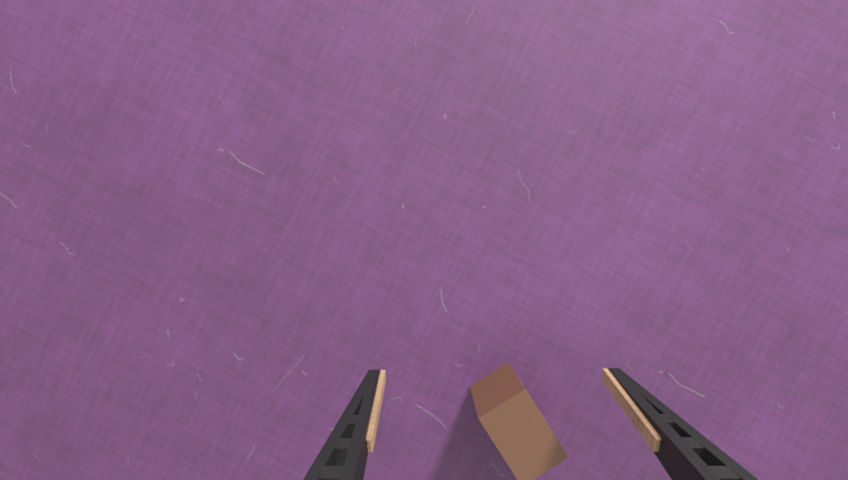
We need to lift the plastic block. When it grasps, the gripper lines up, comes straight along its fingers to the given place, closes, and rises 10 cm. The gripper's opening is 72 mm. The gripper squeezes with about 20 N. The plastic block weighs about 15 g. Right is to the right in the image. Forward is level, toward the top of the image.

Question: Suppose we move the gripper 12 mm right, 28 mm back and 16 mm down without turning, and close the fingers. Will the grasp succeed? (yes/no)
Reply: yes

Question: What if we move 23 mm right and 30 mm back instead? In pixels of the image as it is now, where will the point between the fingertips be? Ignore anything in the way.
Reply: (560, 463)

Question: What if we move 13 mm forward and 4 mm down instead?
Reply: (491, 333)

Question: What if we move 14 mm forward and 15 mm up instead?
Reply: (502, 345)
